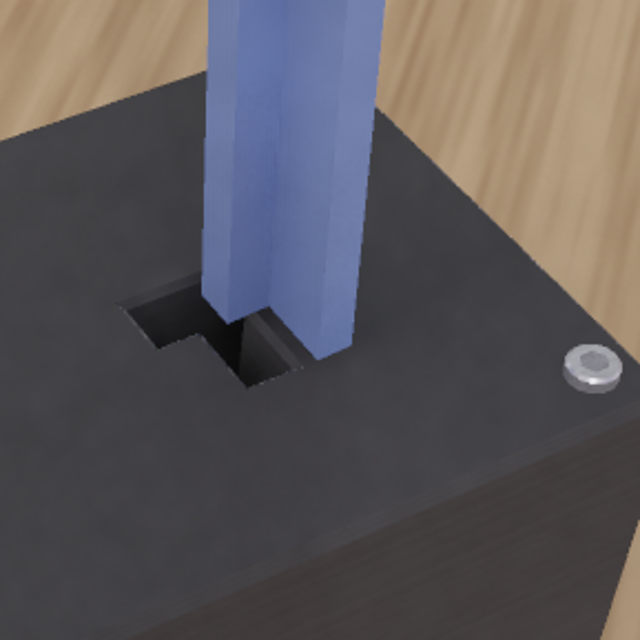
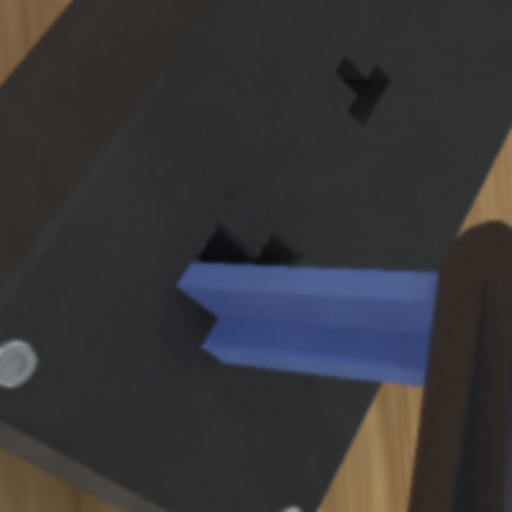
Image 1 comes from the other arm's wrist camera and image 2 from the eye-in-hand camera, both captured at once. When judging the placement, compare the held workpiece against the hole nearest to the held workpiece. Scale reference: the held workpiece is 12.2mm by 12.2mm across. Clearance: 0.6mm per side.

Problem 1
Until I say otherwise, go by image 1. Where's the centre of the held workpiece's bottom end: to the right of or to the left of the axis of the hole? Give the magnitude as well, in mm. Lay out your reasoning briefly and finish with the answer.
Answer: Tip at [296, 310], hole at [229, 326]
Gap along the axis ≈ 1.1 mm
Pushed straight in, it lands at [295, 319]
Its miss has a component of 64.1 px to the right
Scale that way ≈ 11.3 px/mm
Offset = 64.1 / 11.3 = 5.7 mm
Answer: 5.7 mm right
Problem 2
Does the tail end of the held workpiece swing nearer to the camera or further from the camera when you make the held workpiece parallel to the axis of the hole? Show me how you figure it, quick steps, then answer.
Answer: If it were straight, the held workpiece would be seen about 48° from end-on
It's seen about 46° from end-on
Its tail end leans 48 - 46 = 2° nearer to the camera, so its tip points further from the camera
Answer: further
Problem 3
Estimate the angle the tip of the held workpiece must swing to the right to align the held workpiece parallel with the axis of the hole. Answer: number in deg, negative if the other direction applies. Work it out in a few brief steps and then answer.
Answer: Tip at [296, 310]
20 mm back along its center line: [308, 133]
If it were straight, that would be at [320, 128]
The difference has a component of 11.3 px to the left
At about 12.31 px/mm, that's 11.3 / 12.31 = 0.9 mm
Its tail end leans asin(0.9 / 20) = 3° that way, so its tip points to the right
Answer: -3
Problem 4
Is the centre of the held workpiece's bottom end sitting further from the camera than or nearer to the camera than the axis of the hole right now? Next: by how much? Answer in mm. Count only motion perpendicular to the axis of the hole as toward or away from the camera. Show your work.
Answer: Image 1: tip at [296, 310], hole at [229, 326]
Image 2: tip at [216, 299], hole at [244, 270]
Let g be the gap along the axis, d the offset away from image 1's camera, and s the offset to the right in image 1
s ≈ 5.7 mm
In image 1 it looks 1.9 mm out along the axis: 0.73 g + 0.68 d - 0.01 s = 1.9
In image 2 it looks 4.1 mm across the axis (down is positive): 0.89 d + 0.45 s = 4.1
Solving: g = 1.1 mm, d = 1.7 mm
Answer: 1.7 mm further
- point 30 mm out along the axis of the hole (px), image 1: [259, 44]
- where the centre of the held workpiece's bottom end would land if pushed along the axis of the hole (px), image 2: [211, 298]
